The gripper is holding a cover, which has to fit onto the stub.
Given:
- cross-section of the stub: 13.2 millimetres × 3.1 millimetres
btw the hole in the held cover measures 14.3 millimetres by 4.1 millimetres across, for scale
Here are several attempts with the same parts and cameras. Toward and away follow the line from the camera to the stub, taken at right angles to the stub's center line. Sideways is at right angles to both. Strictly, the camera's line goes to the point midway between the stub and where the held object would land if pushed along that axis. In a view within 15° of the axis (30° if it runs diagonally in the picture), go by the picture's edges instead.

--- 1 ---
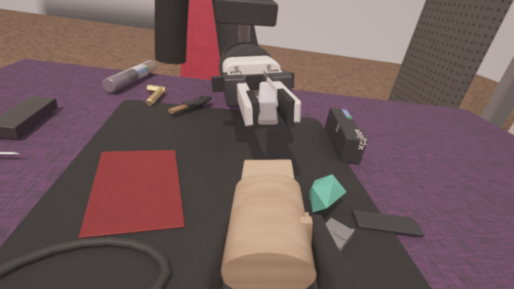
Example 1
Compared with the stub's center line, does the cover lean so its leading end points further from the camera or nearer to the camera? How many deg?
0 degrees
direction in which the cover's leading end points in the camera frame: [0.03, -0.41, 0.91]

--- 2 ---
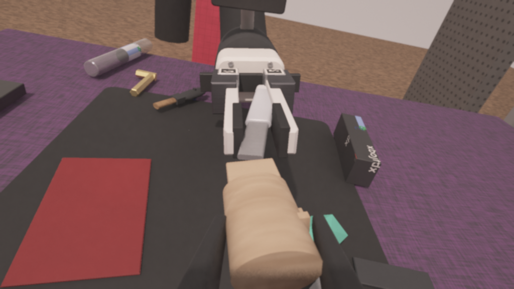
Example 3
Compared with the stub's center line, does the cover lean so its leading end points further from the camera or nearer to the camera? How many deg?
further, 8 degrees
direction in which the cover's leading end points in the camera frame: [-0.15, -0.40, 0.90]

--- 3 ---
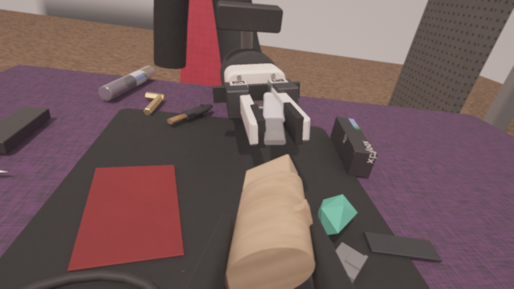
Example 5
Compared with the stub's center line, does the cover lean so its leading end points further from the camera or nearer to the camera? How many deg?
further, 2 degrees
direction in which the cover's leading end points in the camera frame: [0.06, -0.38, 0.92]

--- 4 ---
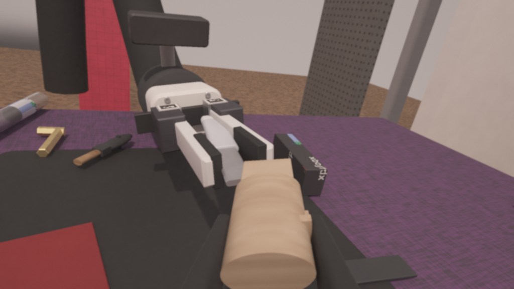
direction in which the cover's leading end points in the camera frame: [0.03, -0.41, 0.91]
